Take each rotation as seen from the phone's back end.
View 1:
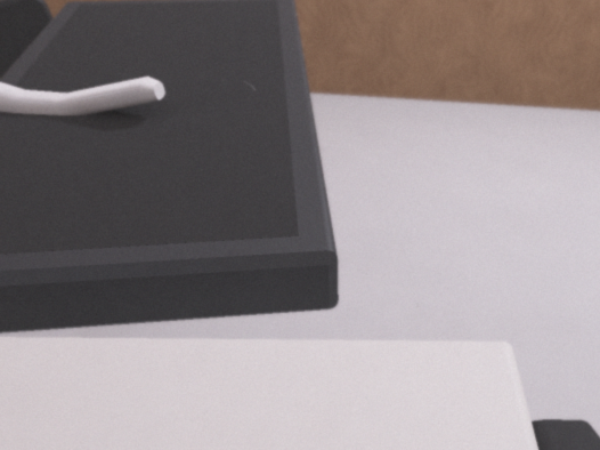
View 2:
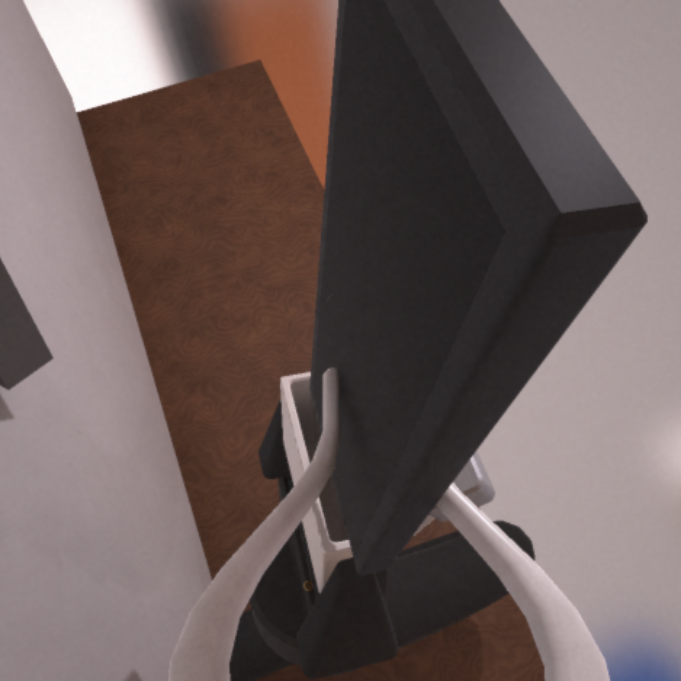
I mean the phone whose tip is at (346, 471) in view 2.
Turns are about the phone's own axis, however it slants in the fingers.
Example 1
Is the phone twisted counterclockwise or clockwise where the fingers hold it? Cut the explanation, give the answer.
Counterclockwise

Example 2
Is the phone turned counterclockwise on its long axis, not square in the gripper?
Yes

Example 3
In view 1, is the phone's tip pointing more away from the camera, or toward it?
Toward
